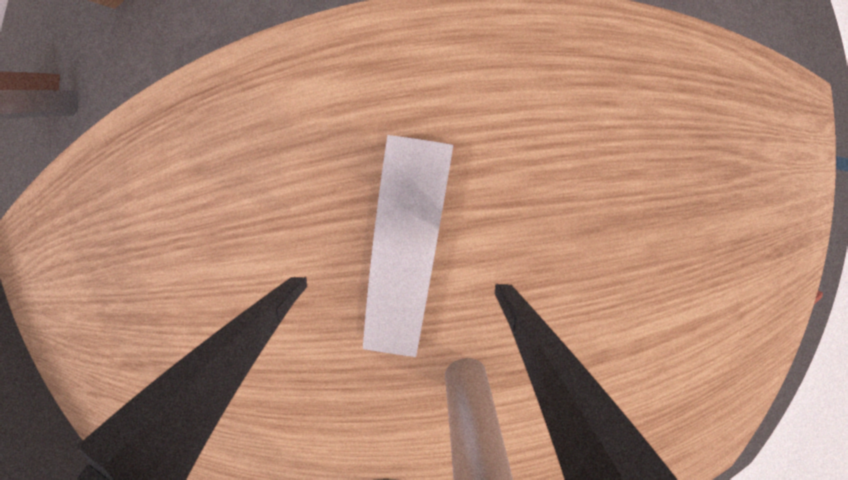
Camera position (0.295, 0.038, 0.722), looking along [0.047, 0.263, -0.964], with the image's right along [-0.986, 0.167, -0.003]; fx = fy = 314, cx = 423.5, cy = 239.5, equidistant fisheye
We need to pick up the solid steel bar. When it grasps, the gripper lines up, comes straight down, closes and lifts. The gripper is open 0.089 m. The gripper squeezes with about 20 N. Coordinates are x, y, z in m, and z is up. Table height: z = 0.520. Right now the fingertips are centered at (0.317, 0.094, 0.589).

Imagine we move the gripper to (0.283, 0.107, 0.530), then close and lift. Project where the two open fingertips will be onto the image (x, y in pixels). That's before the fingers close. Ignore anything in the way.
(392, 257) and (526, 260)

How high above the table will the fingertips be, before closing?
0.010 m

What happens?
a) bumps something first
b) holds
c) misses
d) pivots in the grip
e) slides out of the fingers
a

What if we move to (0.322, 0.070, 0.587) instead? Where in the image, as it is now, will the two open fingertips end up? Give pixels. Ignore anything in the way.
(287, 235) and (478, 241)

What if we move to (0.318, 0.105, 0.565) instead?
(326, 283) and (485, 288)

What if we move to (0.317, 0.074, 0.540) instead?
(327, 220) and (474, 224)
